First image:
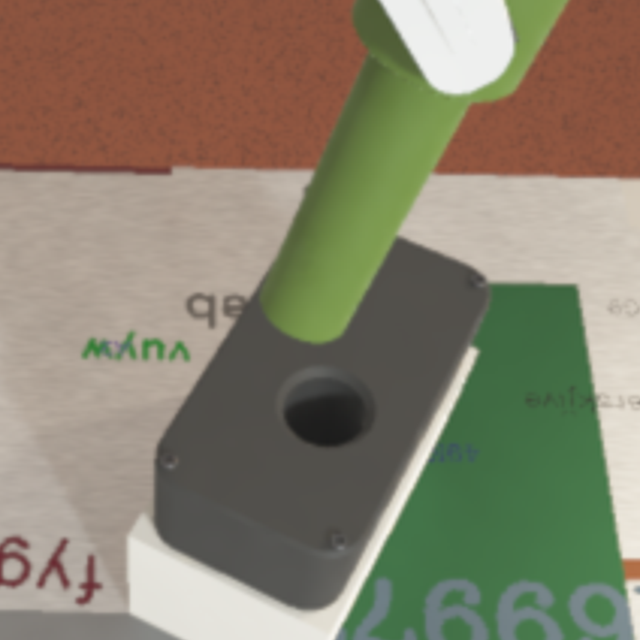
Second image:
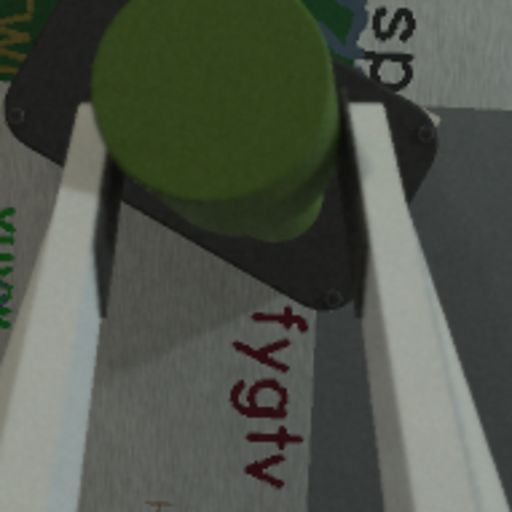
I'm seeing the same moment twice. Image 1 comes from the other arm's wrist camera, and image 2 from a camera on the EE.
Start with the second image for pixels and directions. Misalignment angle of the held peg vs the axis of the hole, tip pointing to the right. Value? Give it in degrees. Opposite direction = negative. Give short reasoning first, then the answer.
Tip at (275, 193)
50 mm back along its center line: (249, 150)
If it were straight, that would be at (286, 223)
The difference has a component of 36.9 px to the left
At about 5.9 px/mm, that's 36.9 / 5.9 = 6.3 mm
Its rear end leans asin(6.3 / 50) = 7° that way, so its tip points to the right
Final answer: 7
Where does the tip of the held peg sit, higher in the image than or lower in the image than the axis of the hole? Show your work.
Tip at (275, 193), hole at (268, 133)
Gap along the axis ≈ 38.7 mm
Pushed straight in, it lands at (268, 178)
Its miss has a component of 45.6 px toward the bottom of the picture
Scale that way ≈ 4.04 px/mm
Offset = 45.6 / 4.04 = 11.3 mm
Final answer: Lower
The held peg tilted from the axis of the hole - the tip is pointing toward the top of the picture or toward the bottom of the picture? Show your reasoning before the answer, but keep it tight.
Tip at (275, 193)
50 mm back along its center line: (249, 150)
If it were straight, that would be at (286, 223)
The difference has a component of 72.0 px toward the top of the picture
At about 5.95 px/mm, that's 72.0 / 5.95 = 12.1 mm
Its rear end leans asin(12.1 / 50) = 14° that way, so its tip points toward the bottom of the picture
Final answer: Down
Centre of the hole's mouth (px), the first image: (325, 407)
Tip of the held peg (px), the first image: (303, 307)
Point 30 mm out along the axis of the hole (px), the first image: (347, 332)
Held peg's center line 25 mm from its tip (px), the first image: (349, 216)
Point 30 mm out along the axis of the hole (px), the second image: (273, 138)
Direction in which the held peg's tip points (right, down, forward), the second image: [0.12, 0.26, 0.96]
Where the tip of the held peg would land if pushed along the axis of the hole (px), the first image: (281, 408)
